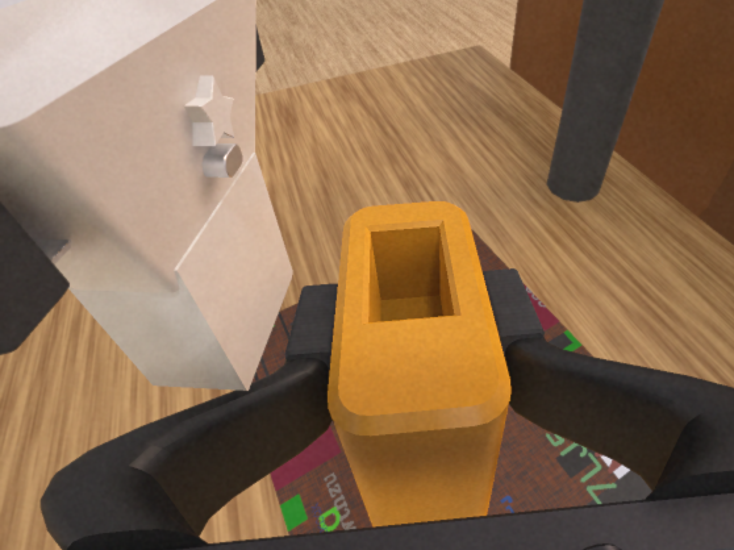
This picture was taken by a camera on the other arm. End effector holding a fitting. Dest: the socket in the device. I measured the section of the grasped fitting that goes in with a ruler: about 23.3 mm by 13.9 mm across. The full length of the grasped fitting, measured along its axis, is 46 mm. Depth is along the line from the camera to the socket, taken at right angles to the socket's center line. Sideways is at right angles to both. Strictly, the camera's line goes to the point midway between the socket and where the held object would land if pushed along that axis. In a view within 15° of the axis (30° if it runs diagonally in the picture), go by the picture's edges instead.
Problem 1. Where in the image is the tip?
(233, 326)
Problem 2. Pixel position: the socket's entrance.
(407, 265)
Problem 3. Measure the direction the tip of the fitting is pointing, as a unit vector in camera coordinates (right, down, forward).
[0.01, 0.73, 0.68]
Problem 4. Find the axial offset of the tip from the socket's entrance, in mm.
0.5 mm
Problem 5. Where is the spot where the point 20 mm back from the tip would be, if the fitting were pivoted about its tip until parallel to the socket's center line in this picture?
(183, 234)
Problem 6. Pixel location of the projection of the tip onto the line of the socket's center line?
(407, 263)
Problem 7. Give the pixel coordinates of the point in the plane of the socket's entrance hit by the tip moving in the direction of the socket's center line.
(234, 328)
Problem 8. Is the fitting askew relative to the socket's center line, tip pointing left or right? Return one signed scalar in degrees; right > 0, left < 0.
-1
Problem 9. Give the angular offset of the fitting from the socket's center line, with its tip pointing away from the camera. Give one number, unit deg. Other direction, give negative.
+2
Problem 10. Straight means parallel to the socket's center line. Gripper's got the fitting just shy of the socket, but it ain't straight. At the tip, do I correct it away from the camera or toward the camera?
Toward
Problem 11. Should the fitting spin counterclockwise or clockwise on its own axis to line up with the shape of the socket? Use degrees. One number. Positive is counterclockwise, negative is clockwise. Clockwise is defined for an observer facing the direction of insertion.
+8
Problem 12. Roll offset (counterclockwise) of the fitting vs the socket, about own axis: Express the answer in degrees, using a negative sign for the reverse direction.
-8
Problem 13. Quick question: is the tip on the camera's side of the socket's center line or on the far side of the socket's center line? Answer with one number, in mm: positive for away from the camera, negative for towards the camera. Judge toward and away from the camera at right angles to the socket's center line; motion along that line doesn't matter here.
-2.8
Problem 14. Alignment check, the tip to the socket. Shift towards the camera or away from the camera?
away
